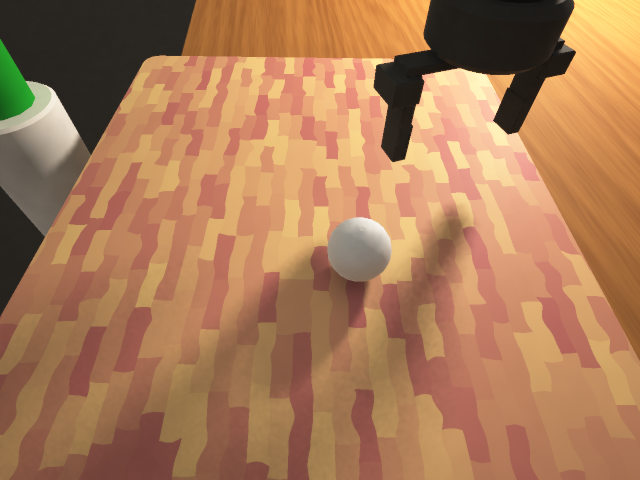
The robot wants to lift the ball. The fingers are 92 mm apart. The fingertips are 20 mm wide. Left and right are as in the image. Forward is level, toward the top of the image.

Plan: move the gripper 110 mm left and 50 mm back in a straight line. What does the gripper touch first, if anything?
Nothing
